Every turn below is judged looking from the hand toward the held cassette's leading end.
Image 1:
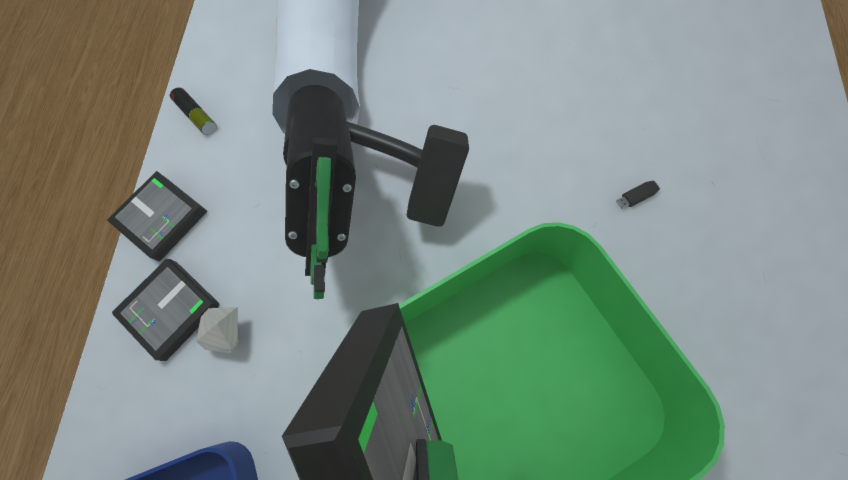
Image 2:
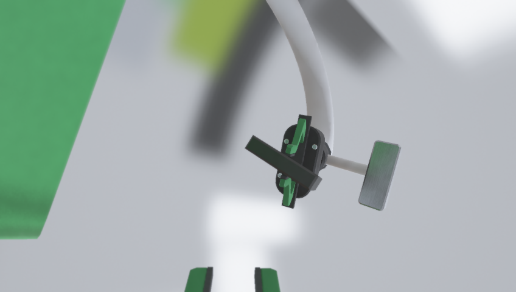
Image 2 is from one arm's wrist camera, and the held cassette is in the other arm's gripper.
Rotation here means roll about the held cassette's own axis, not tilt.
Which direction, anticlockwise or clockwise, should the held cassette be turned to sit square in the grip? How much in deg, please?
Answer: clockwise, 20°

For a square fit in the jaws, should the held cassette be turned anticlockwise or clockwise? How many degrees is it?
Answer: clockwise, 20°
